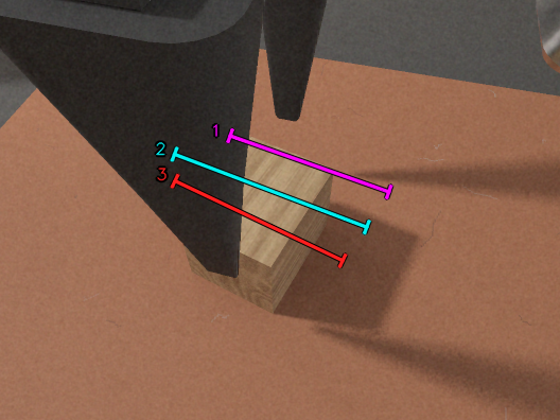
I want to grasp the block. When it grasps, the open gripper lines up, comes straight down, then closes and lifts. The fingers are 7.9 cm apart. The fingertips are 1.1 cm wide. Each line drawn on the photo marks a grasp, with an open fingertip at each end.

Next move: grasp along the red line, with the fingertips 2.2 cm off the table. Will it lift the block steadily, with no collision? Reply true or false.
true
